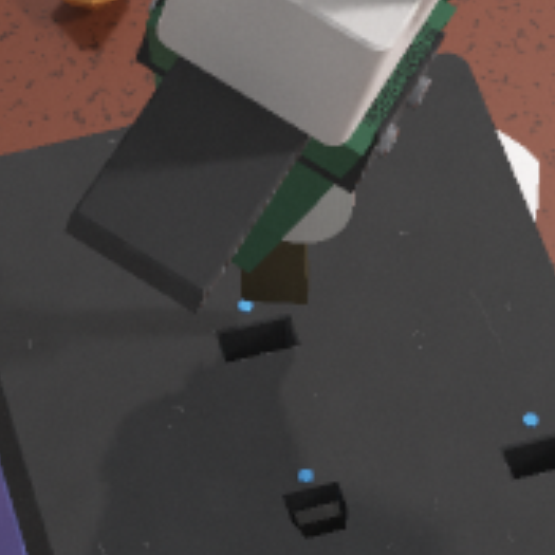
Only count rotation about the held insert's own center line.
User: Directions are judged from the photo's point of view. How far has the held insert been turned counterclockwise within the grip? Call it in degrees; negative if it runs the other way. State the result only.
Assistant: 26
